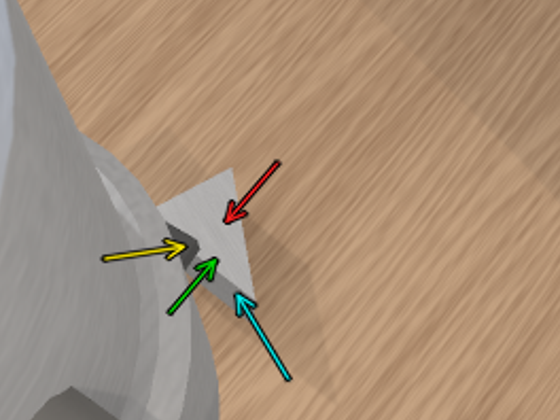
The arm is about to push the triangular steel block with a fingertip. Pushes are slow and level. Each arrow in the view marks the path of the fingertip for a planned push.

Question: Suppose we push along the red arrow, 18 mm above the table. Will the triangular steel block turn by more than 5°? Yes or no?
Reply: Yes
